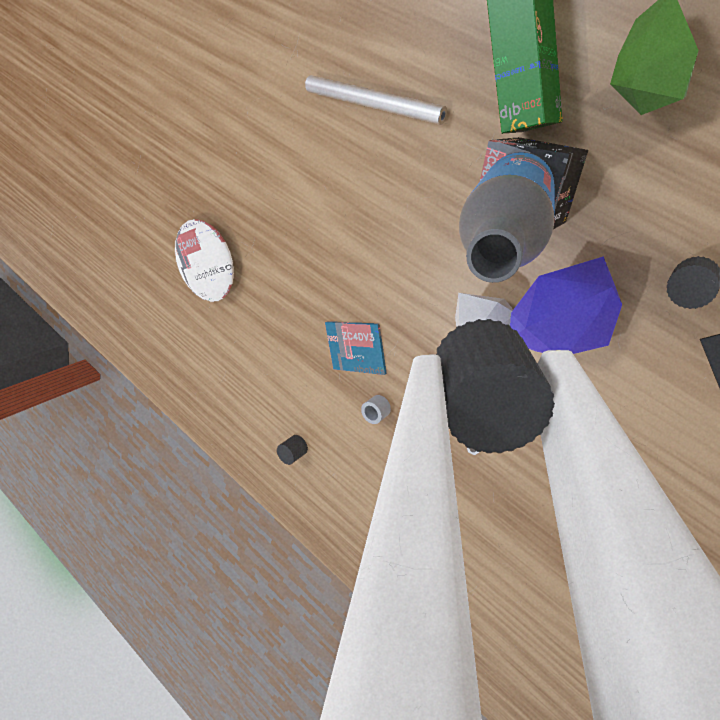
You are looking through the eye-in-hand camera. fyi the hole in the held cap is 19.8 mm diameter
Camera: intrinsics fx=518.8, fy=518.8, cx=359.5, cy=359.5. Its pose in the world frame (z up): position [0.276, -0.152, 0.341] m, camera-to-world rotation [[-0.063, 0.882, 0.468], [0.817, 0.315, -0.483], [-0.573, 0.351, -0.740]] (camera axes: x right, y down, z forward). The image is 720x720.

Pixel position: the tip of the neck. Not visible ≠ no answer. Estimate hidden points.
[493, 256]

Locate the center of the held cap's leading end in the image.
[480, 361]

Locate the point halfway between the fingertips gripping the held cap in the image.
[486, 366]

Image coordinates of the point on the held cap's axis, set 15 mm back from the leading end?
[492, 392]

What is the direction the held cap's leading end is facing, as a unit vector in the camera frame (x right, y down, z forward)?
[0.01, -0.48, 0.87]

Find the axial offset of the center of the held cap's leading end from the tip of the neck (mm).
51

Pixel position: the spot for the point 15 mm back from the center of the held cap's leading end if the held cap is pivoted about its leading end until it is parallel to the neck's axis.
[472, 389]

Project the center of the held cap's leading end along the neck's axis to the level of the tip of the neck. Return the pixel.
[497, 294]

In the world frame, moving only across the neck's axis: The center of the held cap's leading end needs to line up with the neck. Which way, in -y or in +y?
-y

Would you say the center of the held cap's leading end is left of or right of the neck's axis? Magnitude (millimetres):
5 mm right

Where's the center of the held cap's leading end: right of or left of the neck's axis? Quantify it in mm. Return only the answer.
5 mm right

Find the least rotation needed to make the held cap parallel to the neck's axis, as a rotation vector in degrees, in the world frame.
[18, 0, 0]

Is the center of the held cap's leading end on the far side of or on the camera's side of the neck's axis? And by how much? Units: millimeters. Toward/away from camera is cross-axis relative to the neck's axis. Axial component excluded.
12 mm to the far side

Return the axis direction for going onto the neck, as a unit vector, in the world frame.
[-0.02, -0.29, -0.96]

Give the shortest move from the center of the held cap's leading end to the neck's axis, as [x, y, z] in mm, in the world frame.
[-12.8, -3.4, 1.3]
